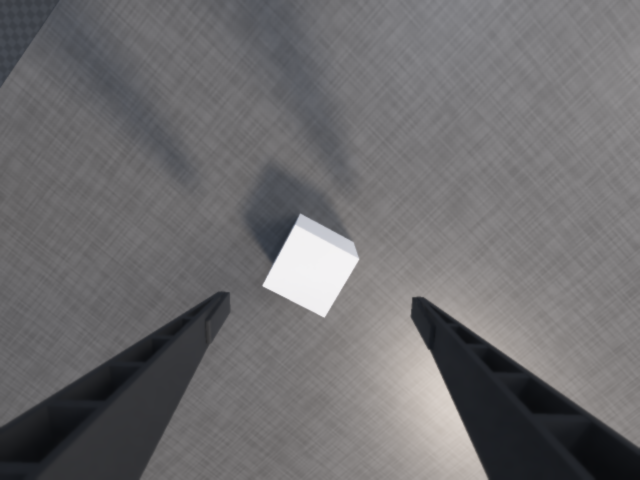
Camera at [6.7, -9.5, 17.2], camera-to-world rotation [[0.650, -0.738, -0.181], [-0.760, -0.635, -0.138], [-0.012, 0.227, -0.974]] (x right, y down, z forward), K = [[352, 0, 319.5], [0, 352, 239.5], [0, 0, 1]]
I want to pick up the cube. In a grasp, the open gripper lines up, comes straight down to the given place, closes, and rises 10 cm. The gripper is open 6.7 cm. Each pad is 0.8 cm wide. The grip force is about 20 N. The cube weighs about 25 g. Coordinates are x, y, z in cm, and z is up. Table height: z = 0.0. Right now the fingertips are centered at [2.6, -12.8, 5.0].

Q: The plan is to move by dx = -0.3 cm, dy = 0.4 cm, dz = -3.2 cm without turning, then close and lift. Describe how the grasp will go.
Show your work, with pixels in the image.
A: Open fingertips: [238, 273] and [384, 277]
Their height above the table: 1.8 cm
Way in: clear.
The fingers overlap it by 1.2 cm from their tips.
Width at the pads: 3.5 cm
Once gripped, the pads press on it about 15° from head-on.
Weight: about 25 g
Center of mass: [311, 262], 0.7 cm horizontally from the middle of where it's gripped
The pads can hold that.
Answer: It's held firmly, and lifts cleanly.
